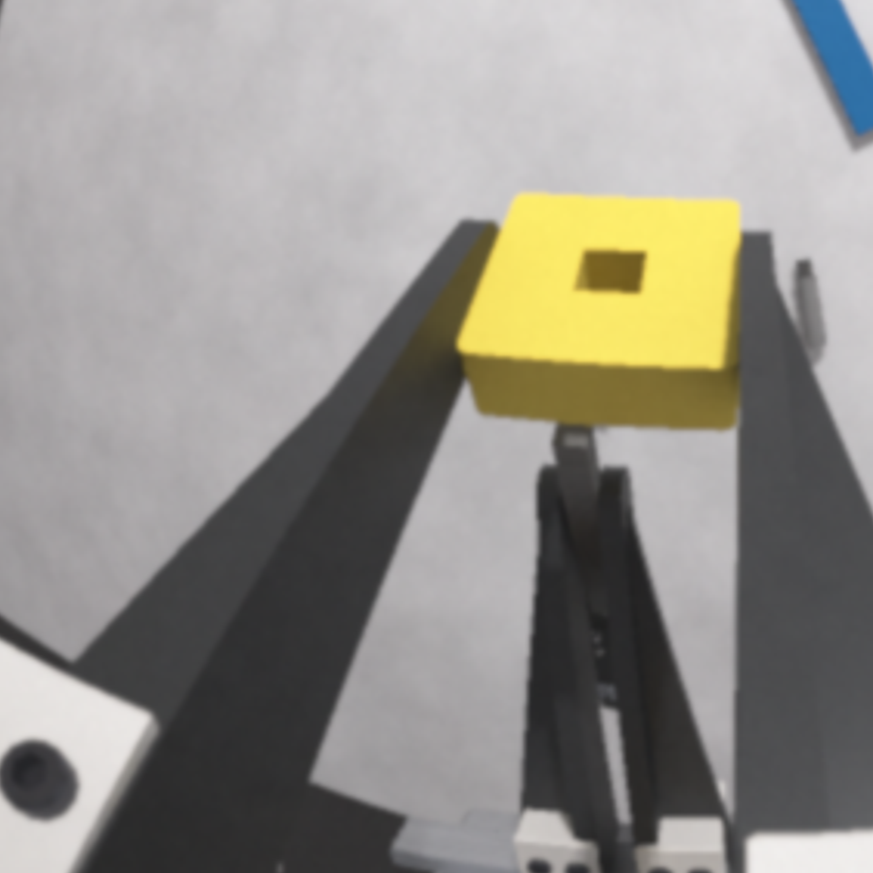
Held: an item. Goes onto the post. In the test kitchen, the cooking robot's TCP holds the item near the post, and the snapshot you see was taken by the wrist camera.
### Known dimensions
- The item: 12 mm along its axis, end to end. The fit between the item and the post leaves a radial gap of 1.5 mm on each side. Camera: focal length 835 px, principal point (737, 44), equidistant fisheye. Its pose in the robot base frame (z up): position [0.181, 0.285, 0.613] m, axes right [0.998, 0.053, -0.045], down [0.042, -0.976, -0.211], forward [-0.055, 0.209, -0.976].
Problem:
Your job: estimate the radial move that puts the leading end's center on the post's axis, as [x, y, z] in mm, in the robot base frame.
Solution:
[-9.8, 0.5, -0.7]

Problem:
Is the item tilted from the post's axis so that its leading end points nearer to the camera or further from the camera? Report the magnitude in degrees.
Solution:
0°

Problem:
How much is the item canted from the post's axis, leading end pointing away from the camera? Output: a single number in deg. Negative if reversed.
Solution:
0

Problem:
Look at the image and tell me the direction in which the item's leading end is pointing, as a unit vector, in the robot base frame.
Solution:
[0.00, -0.80, -0.60]

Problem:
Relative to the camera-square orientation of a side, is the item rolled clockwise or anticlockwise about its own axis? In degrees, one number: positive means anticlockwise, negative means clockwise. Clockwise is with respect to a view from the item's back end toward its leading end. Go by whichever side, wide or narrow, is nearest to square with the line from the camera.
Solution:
-11

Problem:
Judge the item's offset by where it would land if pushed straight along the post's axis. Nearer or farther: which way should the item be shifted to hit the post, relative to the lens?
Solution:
Farther

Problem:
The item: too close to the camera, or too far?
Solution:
Too close

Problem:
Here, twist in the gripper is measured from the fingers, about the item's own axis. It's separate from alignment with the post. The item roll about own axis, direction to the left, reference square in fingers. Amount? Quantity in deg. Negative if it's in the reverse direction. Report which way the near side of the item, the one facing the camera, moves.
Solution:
0

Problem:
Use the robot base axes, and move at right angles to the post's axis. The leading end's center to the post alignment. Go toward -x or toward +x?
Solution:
-x
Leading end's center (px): (617, 335)
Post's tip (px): (571, 431)
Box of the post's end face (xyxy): [550, 416, 592, 446]
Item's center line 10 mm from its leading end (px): (612, 284)
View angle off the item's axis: 46°
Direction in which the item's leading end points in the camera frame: [-0.02, 0.91, 0.42]

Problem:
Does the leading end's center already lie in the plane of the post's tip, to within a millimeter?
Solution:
No
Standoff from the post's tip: 25.2 mm
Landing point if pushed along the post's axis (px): (629, 442)
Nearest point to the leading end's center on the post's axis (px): (553, 324)
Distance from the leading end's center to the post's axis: 9.9 mm
